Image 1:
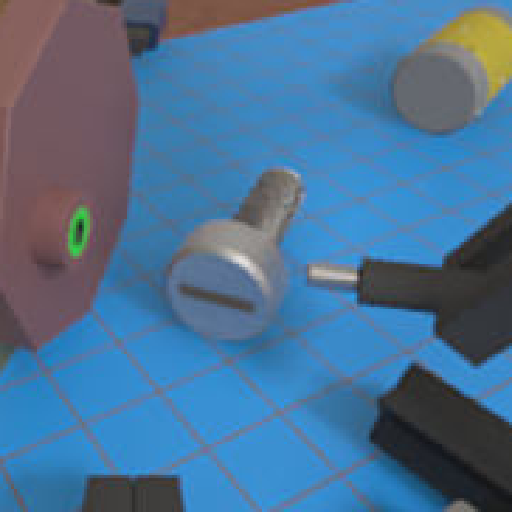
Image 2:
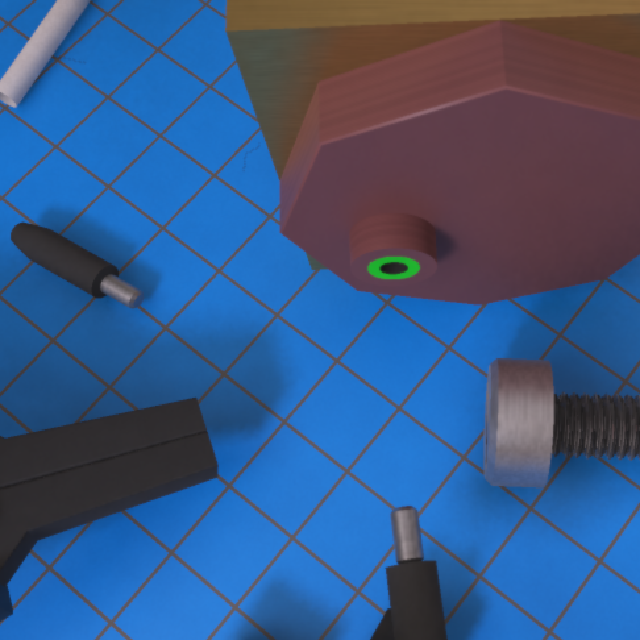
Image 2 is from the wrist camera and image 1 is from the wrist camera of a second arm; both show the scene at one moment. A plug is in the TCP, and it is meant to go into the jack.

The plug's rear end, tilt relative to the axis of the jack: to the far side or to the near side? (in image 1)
Far side
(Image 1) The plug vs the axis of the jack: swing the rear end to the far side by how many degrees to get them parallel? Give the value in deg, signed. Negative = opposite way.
-4
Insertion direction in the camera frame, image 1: [-0.95, -0.17, 0.27]
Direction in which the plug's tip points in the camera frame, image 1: [-0.97, -0.12, 0.19]
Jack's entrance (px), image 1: (79, 232)
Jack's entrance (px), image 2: (393, 268)
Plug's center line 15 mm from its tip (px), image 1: (379, 283)
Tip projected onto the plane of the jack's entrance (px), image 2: (394, 268)
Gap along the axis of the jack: 51.6 mm
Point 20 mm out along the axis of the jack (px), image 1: (162, 247)
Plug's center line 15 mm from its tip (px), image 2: (413, 585)
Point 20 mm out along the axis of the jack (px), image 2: (397, 356)
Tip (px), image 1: (306, 273)
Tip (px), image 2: (403, 507)
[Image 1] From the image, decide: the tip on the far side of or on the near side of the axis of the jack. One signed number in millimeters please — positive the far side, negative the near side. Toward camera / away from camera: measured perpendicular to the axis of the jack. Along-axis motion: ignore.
0.0
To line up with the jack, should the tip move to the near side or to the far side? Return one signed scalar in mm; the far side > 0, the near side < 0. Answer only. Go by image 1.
0.0
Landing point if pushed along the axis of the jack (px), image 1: (79, 231)
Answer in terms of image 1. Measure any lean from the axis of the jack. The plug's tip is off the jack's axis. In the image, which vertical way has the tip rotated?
Down
